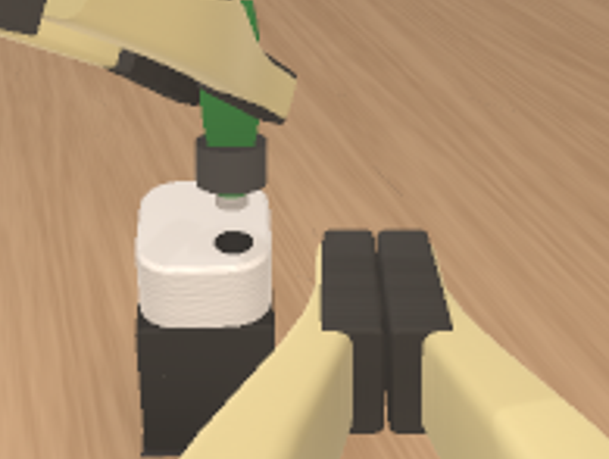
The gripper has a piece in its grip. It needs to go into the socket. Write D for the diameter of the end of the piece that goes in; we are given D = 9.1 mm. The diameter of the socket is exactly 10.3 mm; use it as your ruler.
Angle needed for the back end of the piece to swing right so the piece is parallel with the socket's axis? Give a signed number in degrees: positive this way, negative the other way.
-0.2
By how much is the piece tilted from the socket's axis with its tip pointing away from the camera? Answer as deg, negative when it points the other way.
-3.7
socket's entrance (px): (233, 242)
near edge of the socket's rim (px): (233, 253)
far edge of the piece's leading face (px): (231, 194)
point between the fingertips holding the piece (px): (234, 87)
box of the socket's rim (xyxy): [214, 231, 252, 253]
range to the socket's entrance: 28.1 cm
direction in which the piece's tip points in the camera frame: [-0.03, 0.89, 0.46]
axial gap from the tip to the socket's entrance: 11.2 mm
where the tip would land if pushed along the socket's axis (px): (232, 236)
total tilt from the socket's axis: 3.7 degrees
